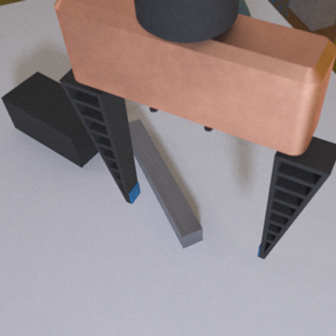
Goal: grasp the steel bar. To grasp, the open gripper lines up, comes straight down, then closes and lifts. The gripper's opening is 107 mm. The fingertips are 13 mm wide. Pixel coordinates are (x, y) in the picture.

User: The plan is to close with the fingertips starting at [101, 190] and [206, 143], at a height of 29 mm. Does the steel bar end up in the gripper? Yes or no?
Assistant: No
